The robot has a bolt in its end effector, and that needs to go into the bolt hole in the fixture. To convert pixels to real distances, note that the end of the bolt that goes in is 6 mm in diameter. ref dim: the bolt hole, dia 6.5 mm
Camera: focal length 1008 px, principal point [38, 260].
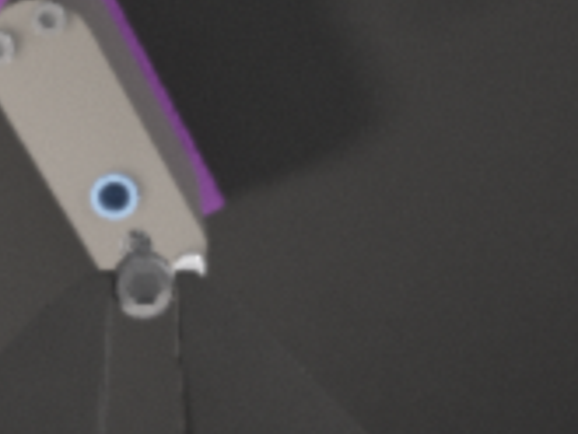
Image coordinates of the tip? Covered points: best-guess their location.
[135, 245]
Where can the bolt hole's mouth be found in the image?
[114, 197]
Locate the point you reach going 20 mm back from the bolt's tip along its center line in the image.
[141, 270]
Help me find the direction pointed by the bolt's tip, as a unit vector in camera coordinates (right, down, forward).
[0.05, -0.21, 0.98]
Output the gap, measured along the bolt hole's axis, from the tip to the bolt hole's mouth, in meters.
0.0229
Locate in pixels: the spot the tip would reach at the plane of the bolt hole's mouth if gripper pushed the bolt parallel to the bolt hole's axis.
[136, 198]
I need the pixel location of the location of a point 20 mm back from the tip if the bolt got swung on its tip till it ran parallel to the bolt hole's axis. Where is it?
[134, 296]
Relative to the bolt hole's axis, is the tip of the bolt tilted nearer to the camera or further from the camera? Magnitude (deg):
13 degrees further
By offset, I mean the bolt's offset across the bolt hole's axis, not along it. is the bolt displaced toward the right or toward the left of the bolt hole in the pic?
toward the right
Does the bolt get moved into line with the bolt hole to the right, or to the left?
left
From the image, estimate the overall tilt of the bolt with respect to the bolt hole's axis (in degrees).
13
